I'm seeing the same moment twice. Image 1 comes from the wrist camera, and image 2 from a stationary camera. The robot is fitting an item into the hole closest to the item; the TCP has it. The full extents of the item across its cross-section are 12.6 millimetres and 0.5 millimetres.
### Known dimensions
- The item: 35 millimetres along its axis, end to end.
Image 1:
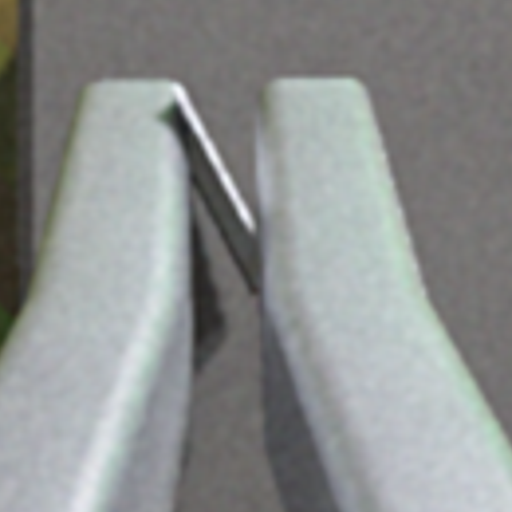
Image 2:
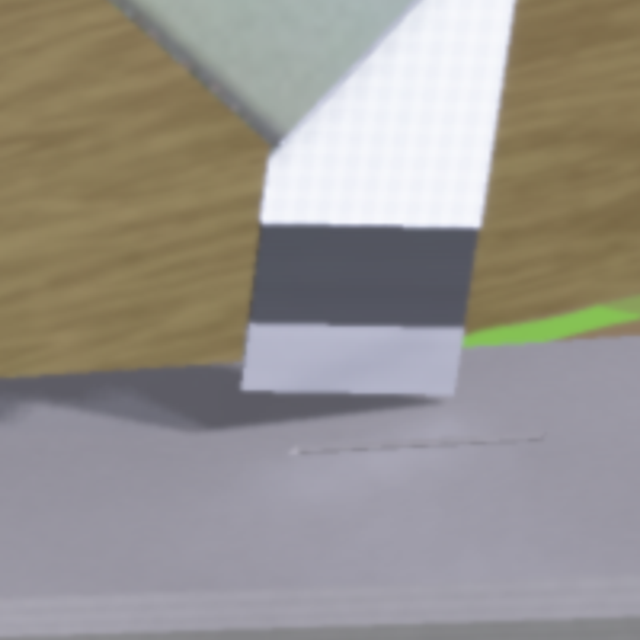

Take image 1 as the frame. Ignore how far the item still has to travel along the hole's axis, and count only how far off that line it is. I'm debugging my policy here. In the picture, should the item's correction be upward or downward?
Upward
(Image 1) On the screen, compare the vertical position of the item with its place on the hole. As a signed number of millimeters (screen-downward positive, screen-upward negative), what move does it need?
-5.1 mm
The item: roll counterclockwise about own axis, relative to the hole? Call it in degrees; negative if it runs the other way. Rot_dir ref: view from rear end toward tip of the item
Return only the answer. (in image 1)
27
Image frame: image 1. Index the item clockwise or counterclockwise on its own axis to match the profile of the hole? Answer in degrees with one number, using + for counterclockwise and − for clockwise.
-27
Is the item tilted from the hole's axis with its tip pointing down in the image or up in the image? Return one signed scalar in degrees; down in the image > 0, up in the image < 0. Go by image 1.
12
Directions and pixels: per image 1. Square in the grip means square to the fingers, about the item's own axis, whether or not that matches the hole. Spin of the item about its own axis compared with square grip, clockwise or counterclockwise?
Counterclockwise
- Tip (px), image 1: (221, 236)
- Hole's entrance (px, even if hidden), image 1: (284, 178)
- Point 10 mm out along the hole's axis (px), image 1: (290, 183)
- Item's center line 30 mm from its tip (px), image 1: (219, 179)
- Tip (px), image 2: (346, 391)
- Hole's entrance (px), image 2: (415, 443)
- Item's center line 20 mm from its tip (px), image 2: (394, 48)
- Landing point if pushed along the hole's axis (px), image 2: (349, 421)
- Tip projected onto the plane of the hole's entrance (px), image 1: (221, 234)
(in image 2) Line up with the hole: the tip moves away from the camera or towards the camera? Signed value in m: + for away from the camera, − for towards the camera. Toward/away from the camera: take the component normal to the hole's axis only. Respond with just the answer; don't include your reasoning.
-0.0069
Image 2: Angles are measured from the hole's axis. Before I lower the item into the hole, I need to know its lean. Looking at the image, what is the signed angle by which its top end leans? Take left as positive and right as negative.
-12°
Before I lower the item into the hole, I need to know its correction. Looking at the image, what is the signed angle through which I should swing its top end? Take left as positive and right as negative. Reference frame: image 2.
12°
